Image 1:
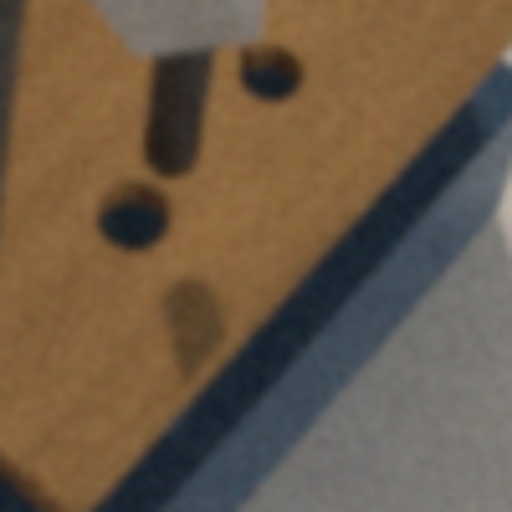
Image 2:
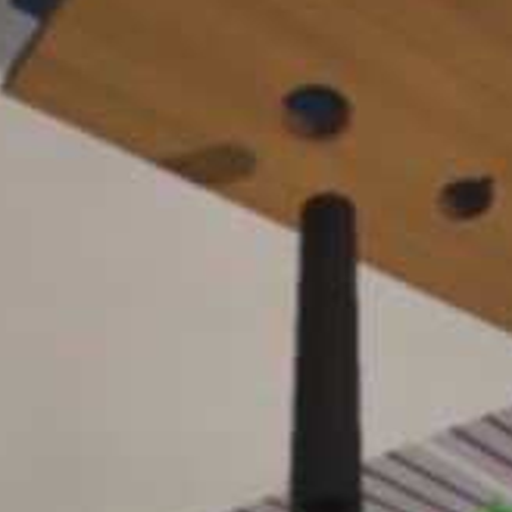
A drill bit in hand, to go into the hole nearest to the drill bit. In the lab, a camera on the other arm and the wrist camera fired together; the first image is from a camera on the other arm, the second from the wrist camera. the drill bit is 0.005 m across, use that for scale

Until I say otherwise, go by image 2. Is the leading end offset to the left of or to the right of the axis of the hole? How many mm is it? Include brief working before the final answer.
Leading end at (328,208), hole at (314,115)
Gap along the axis ≈ 9.9 mm
Pushed straight in, it lands at (323,138)
Its miss has a component of 8.1 px to the right
Scale that way ≈ 10.34 px/mm
Offset = 8.1 / 10.34 = 0.8 mm
So: 0.8 mm right

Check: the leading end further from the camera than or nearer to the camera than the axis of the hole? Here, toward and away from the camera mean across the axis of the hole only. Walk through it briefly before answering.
Image 2: leading end at (328,208), hole at (314,115)
Image 1: leading end at (170,155), hole at (132,214)
Let g be the gap along the axis, d the offset away from image 2's camera, and s the offset to the right in image 2
s ≈ 0.8 mm
In image 2 it looks 8.4 mm out along the axis: 0.62 g + 0.78 d - 0.01 s = 8.4
In image 1 it looks 2.9 mm across the axis (right is positive): 1.0 d - 0.03 s = 2.9
Solving: g = 9.9 mm, d = 2.9 mm
So: Further
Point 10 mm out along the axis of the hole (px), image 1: (136,160)
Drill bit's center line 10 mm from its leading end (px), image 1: (177,102)
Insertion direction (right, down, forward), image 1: [-0.04, 0.63, 0.77]
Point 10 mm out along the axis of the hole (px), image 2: (318,186)
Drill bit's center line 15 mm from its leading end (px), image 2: (327,346)
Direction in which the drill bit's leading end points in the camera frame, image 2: [-0.06, -0.68, 0.73]
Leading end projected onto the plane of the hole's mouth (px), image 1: (165,208)
